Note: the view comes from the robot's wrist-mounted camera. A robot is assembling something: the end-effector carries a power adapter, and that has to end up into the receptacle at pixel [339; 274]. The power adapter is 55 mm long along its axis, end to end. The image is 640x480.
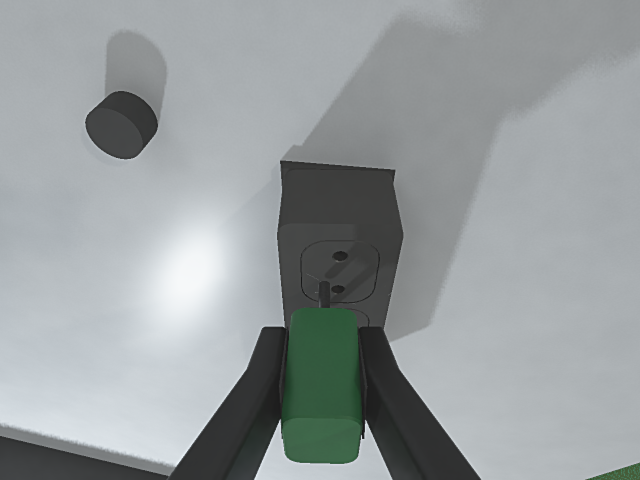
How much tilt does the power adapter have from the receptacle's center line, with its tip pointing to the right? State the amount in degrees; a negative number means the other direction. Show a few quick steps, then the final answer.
Tip at (324, 300)
50 mm back along its center line: (321, 426)
If it were straight, that would be at (324, 430)
The difference has a component of 2.5 px to the left
At about 3.27 px/mm, that's 2.5 / 3.27 = 0.8 mm
Its rear end leans asin(0.8 / 50) = 1° that way, so its tip points to the right
Answer: 1

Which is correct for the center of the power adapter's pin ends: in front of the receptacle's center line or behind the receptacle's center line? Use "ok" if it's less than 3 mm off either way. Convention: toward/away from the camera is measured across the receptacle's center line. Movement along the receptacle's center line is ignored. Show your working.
Tip at (324, 300), receptacle at (339, 274)
Gap along the axis ≈ 2.2 mm
Pushed straight in, it lands at (324, 295)
Its miss has a component of 21.5 px away from the viewer
Scale that way ≈ 1.64 px/mm
Offset = 21.5 / 1.64 = 13.1 mm
Answer: behind

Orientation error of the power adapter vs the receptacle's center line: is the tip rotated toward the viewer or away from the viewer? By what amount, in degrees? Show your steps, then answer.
If it were straight, the power adapter would be seen about 53° from end-on
It's seen about 49° from end-on
Its rear end leans 53 - 49 = 4° toward the viewer, so its tip points away from the viewer
Answer: 4 degrees away
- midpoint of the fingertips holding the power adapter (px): (322, 350)
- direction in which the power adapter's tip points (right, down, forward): [0.02, -0.65, 0.76]
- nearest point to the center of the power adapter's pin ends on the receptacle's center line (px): (339, 278)
